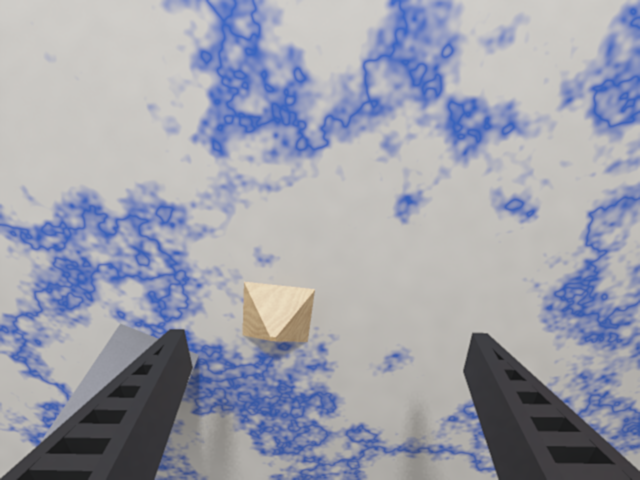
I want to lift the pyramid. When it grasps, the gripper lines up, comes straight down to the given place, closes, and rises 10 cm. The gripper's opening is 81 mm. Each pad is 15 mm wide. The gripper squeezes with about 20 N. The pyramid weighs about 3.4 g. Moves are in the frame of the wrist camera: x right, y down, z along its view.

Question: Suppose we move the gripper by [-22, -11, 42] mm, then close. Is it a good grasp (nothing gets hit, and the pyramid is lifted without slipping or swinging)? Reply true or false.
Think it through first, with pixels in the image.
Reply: Open fingertips: [166, 292] and [371, 294]
Their height above the table: 14 mm
Way in: clear.
Between the pads: nothing. They close 10 mm to the side of it.
Answer: false
